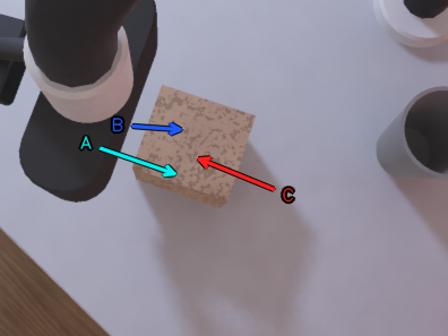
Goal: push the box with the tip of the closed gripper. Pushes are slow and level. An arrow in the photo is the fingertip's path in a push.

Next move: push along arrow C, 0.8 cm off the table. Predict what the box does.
It slides along with almost no turn.
